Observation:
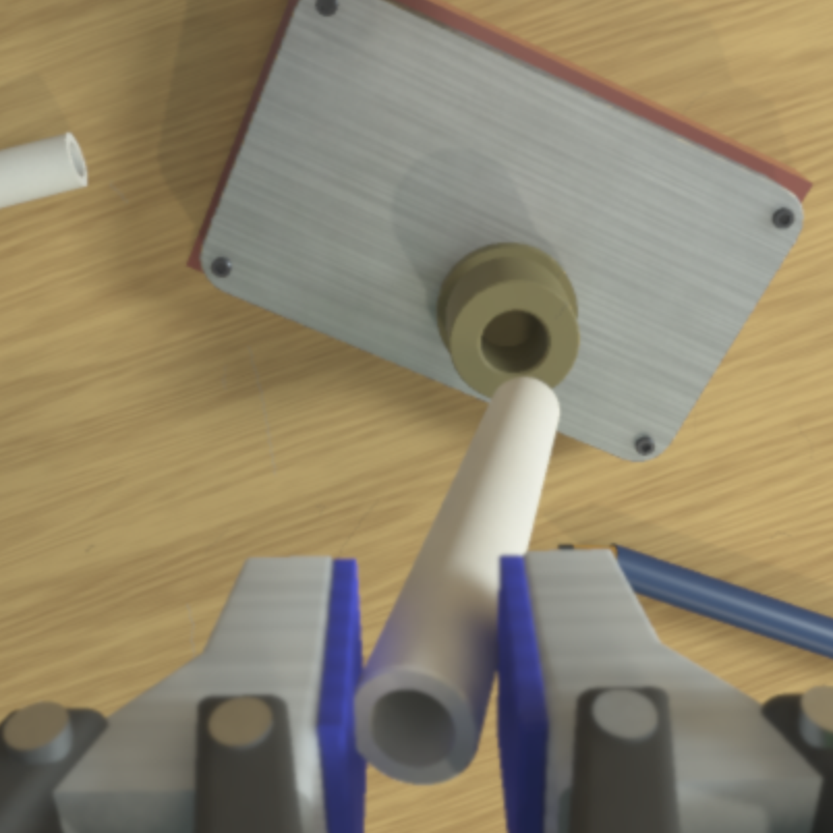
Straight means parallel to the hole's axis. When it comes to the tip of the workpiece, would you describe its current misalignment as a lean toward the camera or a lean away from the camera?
Away
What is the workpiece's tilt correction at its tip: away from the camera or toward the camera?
The tip needs 10° toward the camera.
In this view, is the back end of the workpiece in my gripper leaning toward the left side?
Yes
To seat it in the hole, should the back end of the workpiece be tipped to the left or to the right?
right
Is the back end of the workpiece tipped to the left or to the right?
left
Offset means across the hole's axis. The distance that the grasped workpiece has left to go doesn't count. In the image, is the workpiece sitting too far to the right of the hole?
No
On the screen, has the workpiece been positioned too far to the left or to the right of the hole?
It has been positioned too far to the left.
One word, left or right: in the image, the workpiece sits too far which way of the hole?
left
